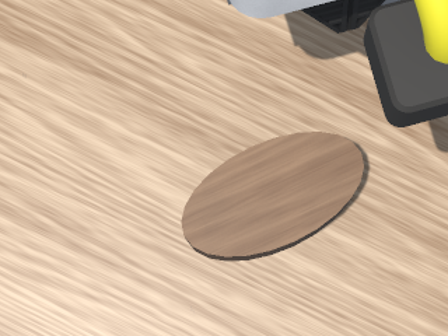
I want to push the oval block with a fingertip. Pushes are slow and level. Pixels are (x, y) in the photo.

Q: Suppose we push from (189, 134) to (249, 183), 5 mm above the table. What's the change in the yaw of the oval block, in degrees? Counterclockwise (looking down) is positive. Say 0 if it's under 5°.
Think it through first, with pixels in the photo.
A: In the photo, it goes mostly right.
The center of mass is at (272, 197).
The push's line passes through the center of mass.
Pushing right, through the center of mass, slides it with almost no turn.
Answer: 0
